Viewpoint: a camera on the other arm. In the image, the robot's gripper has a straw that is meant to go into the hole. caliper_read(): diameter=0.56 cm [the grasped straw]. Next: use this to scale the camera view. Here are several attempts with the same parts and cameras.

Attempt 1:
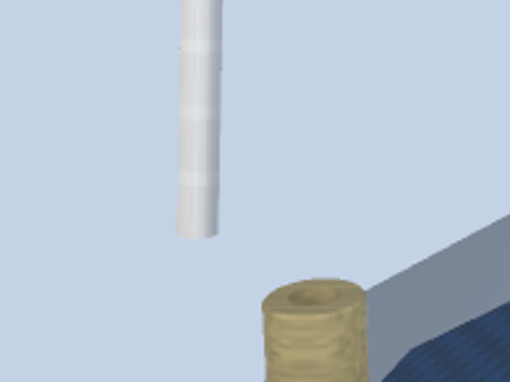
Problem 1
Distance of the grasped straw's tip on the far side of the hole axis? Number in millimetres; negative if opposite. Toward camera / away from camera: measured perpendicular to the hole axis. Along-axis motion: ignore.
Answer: 25

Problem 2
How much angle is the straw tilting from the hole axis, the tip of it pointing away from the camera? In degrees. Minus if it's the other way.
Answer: -4
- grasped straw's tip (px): (197, 233)
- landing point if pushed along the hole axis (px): (198, 242)

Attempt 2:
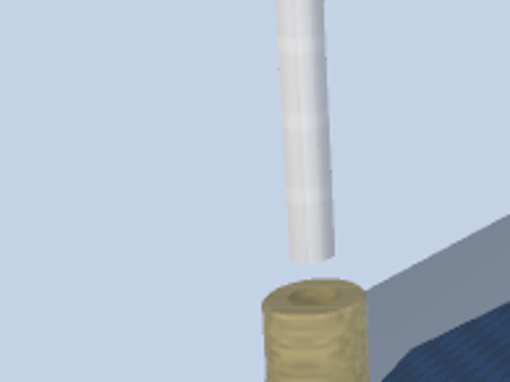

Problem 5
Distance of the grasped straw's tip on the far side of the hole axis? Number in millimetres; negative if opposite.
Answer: 0

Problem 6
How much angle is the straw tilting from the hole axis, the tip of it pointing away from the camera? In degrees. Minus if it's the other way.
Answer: 0
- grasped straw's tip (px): (312, 255)
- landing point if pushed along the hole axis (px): (314, 296)

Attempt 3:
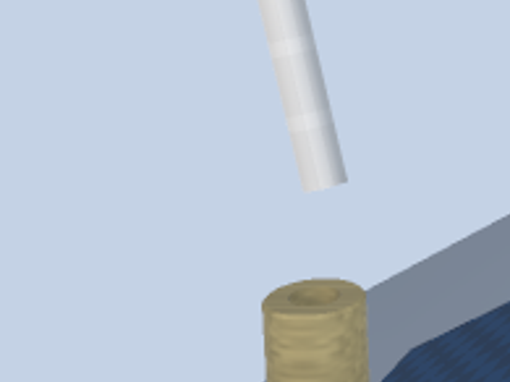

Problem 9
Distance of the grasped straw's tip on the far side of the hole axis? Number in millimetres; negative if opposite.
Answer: 1

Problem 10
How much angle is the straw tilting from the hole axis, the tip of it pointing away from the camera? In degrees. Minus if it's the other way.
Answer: -10
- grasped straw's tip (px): (325, 185)
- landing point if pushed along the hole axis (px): (330, 293)

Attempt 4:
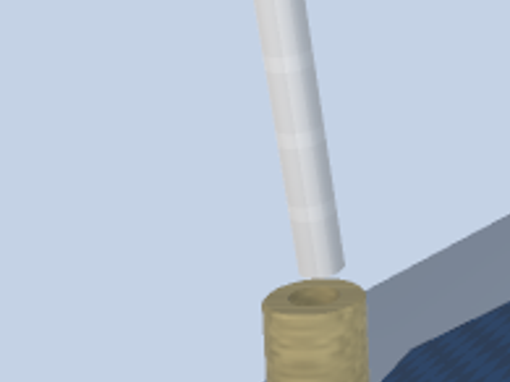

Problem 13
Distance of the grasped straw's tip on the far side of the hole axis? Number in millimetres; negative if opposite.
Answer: -4

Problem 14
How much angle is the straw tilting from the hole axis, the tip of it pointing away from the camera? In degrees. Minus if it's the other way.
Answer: 7
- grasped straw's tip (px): (321, 267)
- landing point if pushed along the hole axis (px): (323, 308)

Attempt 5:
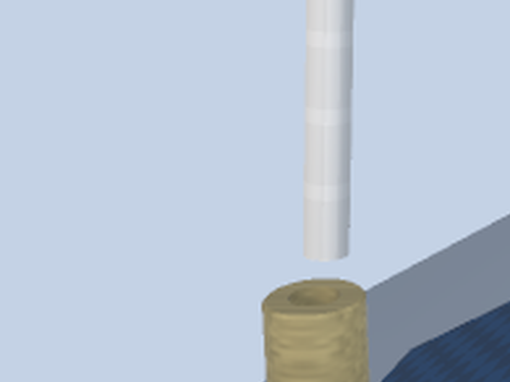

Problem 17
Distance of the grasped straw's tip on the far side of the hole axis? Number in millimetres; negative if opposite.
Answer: -2

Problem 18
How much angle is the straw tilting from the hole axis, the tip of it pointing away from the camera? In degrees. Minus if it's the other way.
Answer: -1
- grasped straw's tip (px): (326, 253)
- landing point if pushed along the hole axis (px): (328, 300)
